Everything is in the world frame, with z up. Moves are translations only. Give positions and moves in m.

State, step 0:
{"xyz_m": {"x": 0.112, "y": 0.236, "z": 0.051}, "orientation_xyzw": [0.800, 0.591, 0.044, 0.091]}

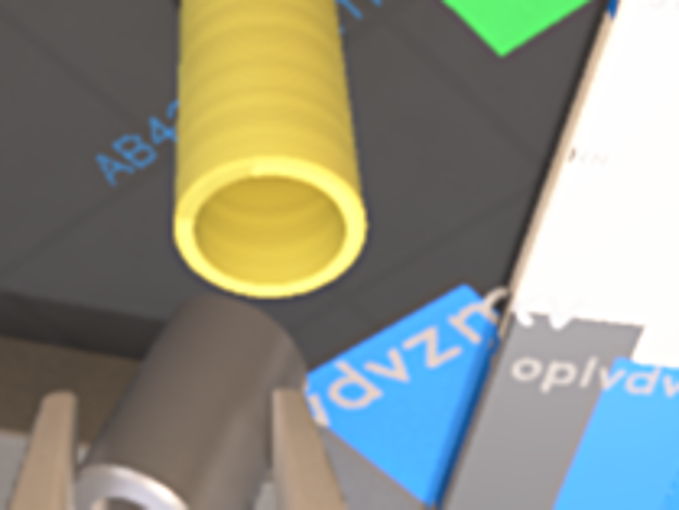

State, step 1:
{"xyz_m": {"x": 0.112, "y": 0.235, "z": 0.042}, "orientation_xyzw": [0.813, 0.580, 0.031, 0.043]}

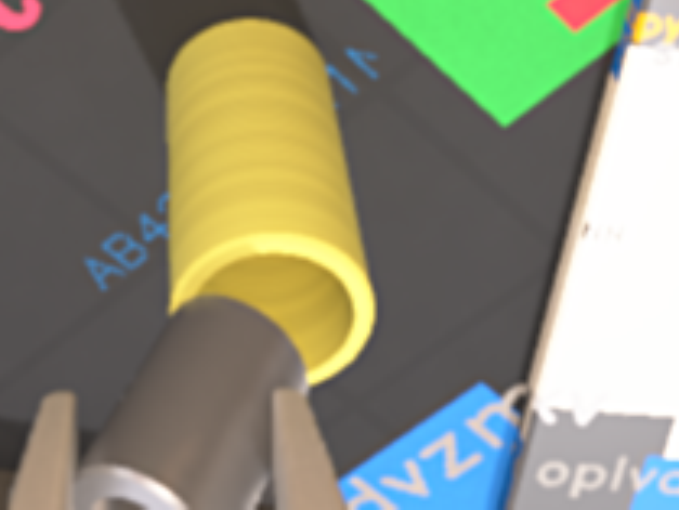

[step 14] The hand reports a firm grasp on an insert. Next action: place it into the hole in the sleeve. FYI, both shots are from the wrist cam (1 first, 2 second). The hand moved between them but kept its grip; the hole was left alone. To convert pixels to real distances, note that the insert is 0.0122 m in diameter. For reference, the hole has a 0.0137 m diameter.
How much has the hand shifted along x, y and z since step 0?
{"x": 0.000, "y": -0.001, "z": -0.009}
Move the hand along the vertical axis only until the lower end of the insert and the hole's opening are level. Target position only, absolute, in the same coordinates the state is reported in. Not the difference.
{"x": 0.112, "y": 0.235, "z": 0.039}
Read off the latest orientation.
[0.813, 0.580, 0.031, 0.043]
